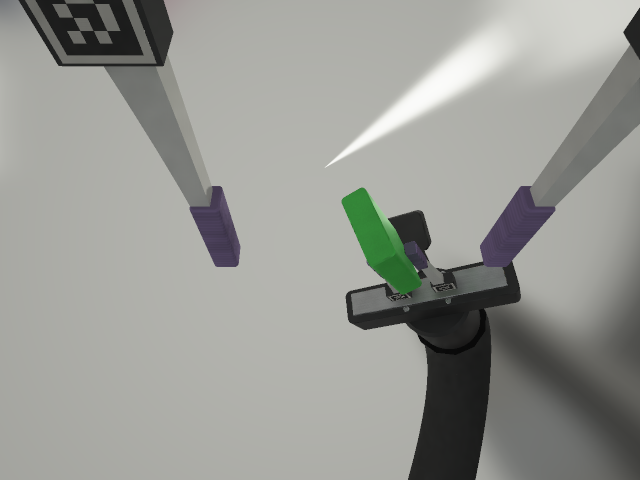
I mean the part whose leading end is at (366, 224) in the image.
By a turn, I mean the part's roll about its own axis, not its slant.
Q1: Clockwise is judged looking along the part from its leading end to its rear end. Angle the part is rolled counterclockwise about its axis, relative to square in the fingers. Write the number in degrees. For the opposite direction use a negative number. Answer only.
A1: 14.8
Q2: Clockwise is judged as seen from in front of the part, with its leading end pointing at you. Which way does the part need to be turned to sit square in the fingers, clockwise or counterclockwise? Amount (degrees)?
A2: clockwise, 14.8°
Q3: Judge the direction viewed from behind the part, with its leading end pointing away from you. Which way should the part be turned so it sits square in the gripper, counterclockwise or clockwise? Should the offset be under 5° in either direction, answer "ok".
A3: counterclockwise
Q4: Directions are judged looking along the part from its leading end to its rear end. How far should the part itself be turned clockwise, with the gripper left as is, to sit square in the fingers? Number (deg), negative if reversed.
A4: 14.8
